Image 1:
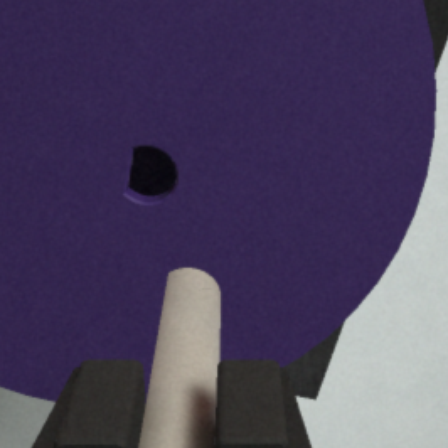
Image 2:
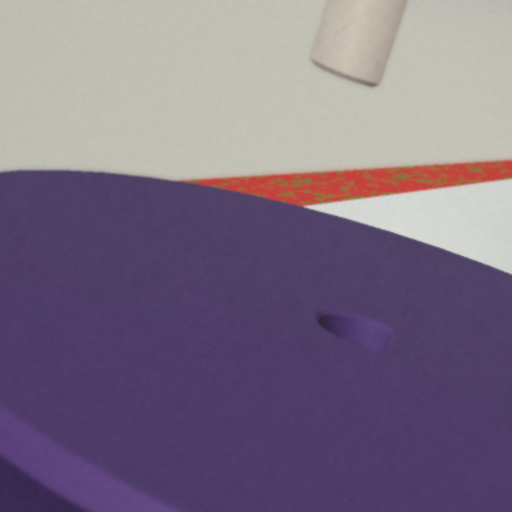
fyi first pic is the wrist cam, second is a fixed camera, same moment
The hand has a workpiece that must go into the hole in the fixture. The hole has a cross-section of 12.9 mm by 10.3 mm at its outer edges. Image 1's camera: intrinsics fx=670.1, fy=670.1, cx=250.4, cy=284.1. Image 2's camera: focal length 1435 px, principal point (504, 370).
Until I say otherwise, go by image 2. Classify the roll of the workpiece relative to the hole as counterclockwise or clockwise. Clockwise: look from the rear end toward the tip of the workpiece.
Counterclockwise
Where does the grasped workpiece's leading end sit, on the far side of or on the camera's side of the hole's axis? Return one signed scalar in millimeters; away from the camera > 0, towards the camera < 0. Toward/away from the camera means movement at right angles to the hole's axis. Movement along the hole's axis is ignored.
9.4
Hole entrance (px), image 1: (146, 175)
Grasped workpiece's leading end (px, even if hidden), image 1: (188, 294)
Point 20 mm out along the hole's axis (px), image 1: (135, 210)
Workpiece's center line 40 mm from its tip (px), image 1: (172, 442)
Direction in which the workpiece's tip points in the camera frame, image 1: [-0.03, -0.48, 0.88]
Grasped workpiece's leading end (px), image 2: (349, 75)
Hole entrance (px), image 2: (362, 330)
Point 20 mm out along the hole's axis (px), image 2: (409, 196)
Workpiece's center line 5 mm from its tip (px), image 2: (360, 40)
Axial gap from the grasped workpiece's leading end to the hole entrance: 31.4 mm
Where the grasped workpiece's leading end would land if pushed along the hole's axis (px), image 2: (281, 284)
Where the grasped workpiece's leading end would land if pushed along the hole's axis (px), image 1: (195, 226)
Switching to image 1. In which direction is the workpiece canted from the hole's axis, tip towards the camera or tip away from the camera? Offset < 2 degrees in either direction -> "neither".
neither
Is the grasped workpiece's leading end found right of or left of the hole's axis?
Right
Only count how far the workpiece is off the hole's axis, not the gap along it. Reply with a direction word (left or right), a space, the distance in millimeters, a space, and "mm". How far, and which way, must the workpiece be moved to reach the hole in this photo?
left 12.9 mm
